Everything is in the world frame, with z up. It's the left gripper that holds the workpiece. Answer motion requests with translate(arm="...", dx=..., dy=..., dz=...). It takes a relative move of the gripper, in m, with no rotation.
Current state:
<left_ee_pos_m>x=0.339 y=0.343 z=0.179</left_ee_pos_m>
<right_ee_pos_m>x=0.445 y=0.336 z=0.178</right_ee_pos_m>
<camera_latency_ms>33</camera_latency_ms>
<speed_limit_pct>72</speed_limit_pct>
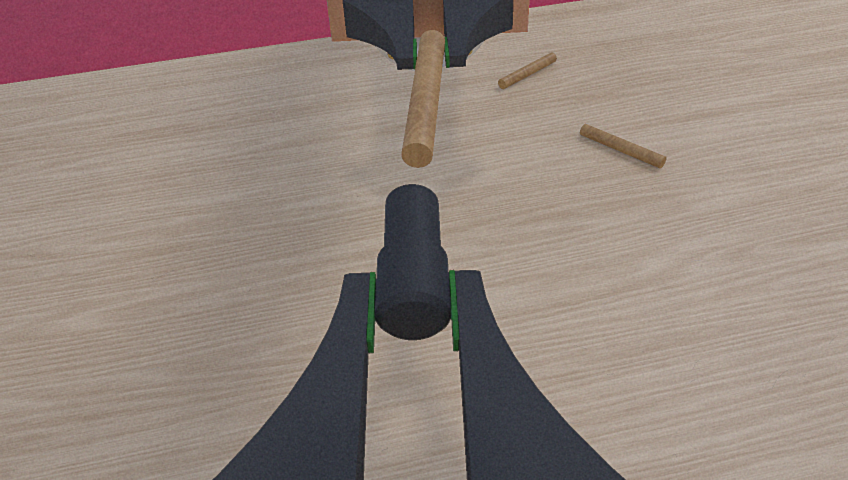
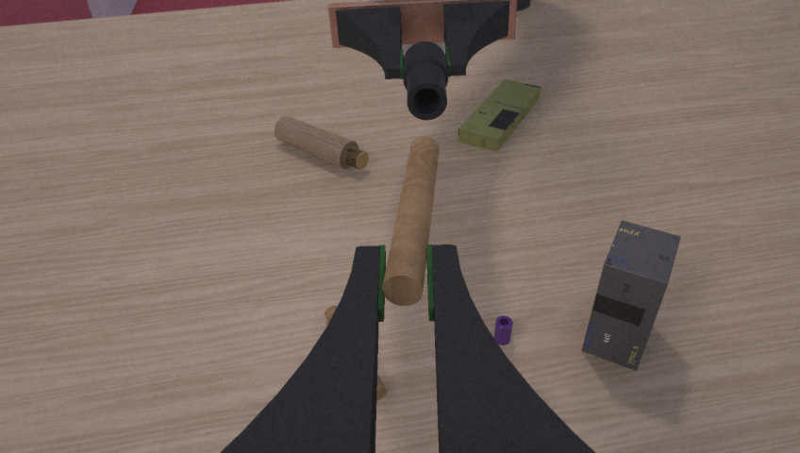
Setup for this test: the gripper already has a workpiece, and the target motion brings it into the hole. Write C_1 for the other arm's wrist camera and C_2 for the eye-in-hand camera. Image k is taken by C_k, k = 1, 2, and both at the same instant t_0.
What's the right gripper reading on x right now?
0.445
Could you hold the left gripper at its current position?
translate(arm="left", dx=0.000, dy=0.000, dz=0.000)
